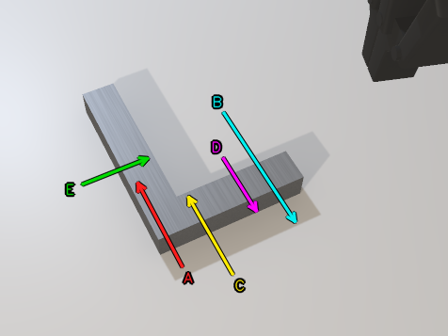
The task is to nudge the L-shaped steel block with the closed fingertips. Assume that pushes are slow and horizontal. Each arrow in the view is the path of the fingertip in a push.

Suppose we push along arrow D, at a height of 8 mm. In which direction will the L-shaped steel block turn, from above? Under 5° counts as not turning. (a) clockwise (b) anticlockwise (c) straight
a

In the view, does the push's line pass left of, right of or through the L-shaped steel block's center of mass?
Right of it

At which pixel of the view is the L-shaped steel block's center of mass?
[174, 175]

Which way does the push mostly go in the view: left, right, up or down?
down
